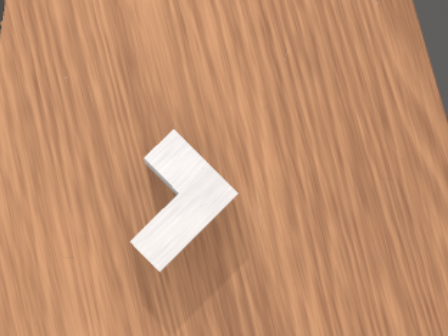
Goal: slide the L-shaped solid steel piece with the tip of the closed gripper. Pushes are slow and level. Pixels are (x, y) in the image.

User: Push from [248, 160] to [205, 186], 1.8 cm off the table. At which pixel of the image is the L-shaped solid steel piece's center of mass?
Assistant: [180, 201]

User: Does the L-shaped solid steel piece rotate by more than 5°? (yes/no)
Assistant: no
